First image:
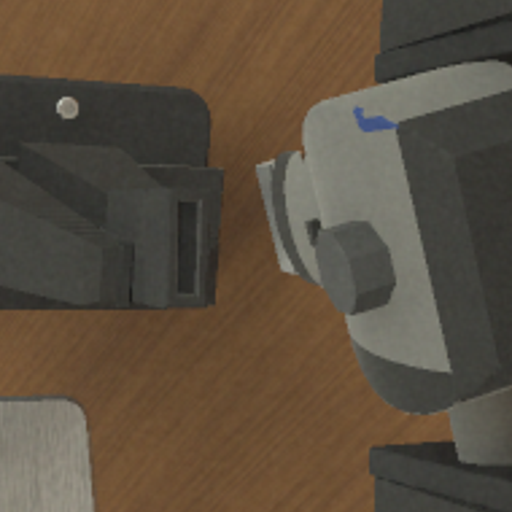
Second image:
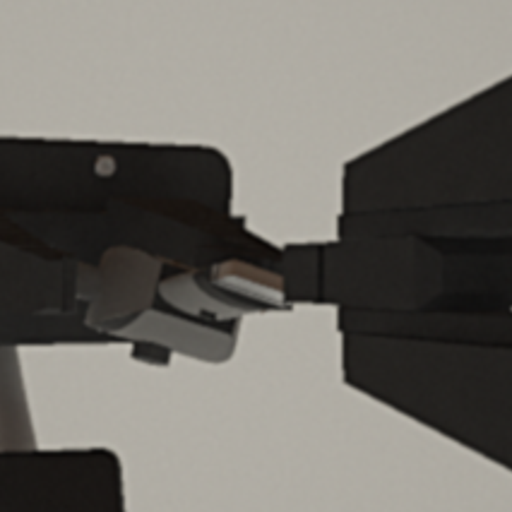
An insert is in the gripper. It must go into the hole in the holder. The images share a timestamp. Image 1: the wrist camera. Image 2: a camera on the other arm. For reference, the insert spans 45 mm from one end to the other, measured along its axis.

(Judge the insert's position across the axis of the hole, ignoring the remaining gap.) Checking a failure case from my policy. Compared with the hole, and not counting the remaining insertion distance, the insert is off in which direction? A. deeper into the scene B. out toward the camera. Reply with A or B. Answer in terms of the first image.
B
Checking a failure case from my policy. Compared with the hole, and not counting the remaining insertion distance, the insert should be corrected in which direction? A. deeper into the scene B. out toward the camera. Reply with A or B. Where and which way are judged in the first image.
A
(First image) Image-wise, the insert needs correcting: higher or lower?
Lower
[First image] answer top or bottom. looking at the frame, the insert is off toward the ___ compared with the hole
top
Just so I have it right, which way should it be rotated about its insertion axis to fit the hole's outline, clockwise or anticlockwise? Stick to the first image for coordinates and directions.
Clockwise
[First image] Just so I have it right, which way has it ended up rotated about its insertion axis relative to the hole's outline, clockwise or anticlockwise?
Anticlockwise
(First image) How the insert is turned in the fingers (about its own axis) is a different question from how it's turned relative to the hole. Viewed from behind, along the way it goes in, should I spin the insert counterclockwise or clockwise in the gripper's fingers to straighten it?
clockwise
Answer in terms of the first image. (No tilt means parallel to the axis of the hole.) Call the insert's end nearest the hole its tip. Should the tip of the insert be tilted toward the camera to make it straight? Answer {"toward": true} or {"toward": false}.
{"toward": true}
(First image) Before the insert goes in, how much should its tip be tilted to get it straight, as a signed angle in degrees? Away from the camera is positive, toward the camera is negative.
-7.2°
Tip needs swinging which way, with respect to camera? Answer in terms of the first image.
Toward the camera.
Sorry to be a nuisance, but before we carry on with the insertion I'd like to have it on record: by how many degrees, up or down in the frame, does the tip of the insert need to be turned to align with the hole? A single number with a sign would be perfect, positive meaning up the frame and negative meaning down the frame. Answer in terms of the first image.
-2.8°
